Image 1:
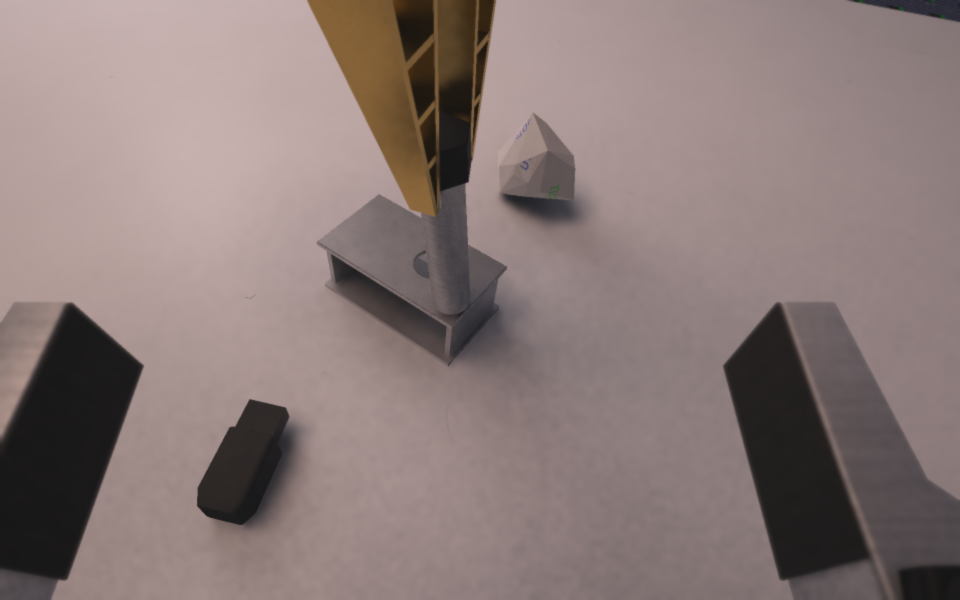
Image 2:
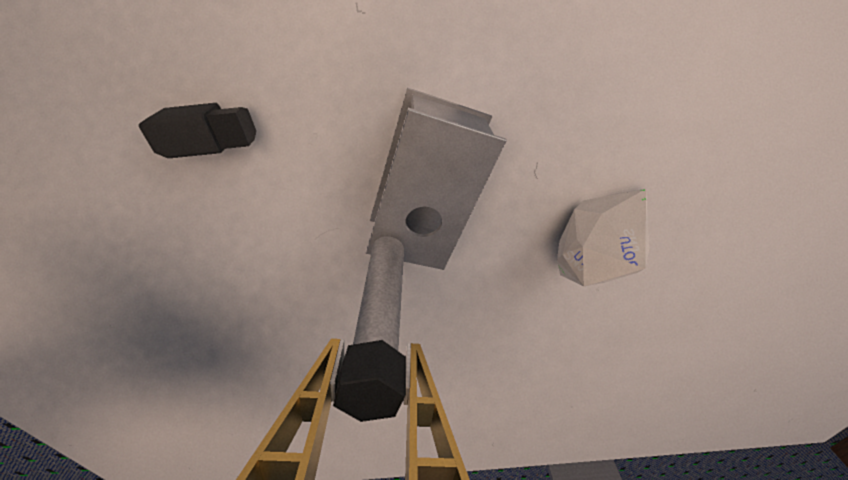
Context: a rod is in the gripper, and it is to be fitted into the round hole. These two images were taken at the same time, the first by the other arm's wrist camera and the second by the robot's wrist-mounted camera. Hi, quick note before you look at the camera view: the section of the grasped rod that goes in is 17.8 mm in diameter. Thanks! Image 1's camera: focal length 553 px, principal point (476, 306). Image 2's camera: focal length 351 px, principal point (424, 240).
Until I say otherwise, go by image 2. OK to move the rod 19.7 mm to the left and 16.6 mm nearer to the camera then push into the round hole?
No. That move goes the wrong way. Swing the rod's tail end 2° to the right and 6° further from the camera, pivoting on its tip. Move the rod 19.7 mm to the right and 16.6 mm nearer to the camera. Then slide it straight in.
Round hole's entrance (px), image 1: (432, 263)
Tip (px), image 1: (451, 299)
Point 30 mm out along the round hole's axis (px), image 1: (434, 219)
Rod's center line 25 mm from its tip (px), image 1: (448, 263)
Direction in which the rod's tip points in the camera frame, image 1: [0.02, 0.61, 0.79]
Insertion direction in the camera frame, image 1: [-0.09, 0.61, 0.79]
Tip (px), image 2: (388, 250)
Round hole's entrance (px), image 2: (423, 222)
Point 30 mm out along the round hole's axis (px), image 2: (427, 259)
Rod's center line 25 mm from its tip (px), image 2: (384, 277)
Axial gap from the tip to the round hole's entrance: 2.5 mm
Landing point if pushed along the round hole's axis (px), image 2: (388, 247)
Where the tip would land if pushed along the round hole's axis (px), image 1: (451, 302)
